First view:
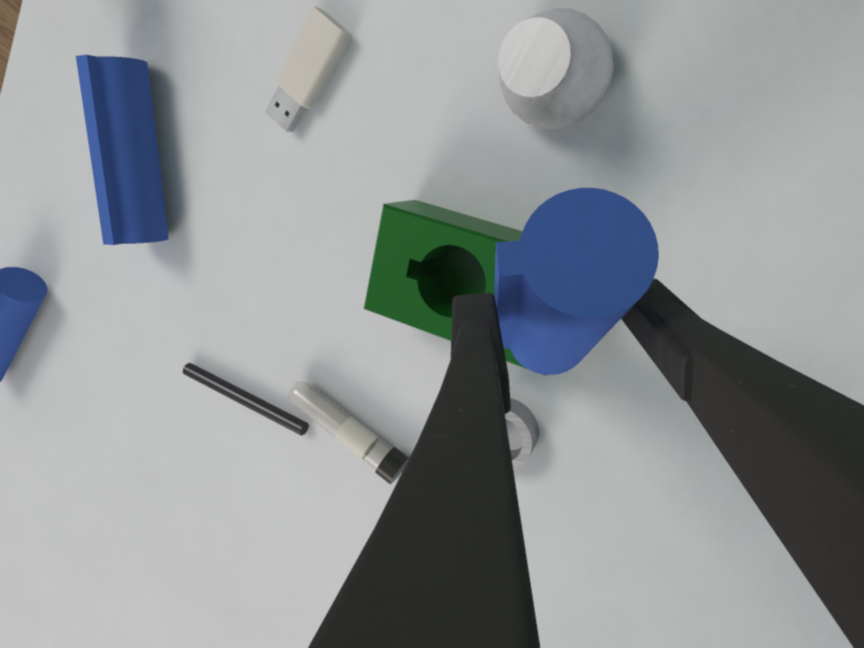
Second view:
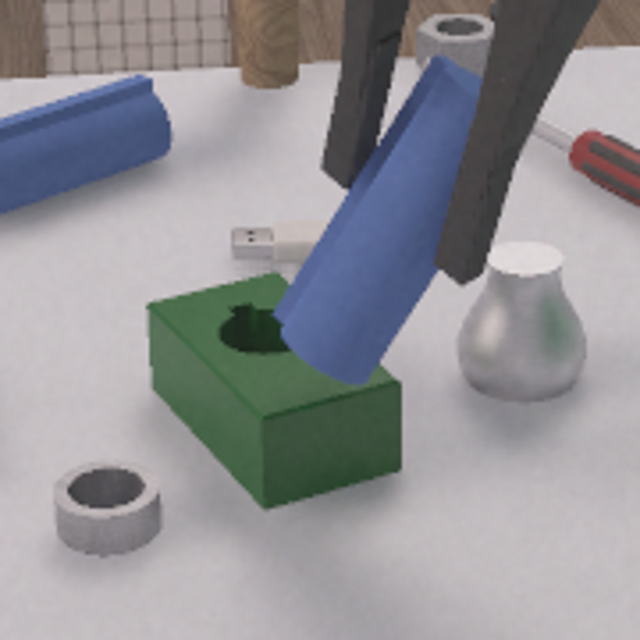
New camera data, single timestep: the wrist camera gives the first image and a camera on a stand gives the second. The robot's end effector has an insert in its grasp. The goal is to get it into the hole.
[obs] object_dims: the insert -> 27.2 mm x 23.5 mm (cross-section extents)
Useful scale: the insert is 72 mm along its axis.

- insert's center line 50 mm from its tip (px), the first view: (571, 286)

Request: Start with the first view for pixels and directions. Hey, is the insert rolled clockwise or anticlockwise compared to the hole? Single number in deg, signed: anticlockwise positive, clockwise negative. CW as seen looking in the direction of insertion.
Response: 24

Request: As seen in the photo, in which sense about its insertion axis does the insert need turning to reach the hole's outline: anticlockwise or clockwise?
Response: clockwise
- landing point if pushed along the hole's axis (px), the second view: (325, 397)
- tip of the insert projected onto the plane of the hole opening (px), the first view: (557, 324)
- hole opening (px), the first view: (450, 281)
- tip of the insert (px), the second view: (324, 354)
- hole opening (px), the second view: (265, 331)
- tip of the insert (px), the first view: (548, 334)
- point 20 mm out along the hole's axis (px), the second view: (263, 259)

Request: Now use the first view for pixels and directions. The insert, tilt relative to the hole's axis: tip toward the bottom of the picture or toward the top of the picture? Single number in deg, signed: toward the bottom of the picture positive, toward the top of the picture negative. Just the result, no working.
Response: 27

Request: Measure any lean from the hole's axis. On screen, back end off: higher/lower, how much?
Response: Higher, 27°
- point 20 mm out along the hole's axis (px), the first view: (425, 293)
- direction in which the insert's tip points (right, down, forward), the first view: [0.09, 0.21, 0.97]
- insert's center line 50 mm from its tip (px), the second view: (437, 177)

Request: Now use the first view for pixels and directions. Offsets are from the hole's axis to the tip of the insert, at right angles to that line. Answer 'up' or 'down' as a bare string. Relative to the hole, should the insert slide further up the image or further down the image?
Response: up

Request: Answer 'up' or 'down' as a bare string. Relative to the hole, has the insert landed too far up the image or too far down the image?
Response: down

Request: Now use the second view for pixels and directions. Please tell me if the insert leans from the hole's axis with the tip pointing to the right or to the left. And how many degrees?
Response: left, 31°

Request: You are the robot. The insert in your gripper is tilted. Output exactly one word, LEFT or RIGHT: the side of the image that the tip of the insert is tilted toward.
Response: LEFT

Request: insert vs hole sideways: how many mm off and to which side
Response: 14.0 mm, right
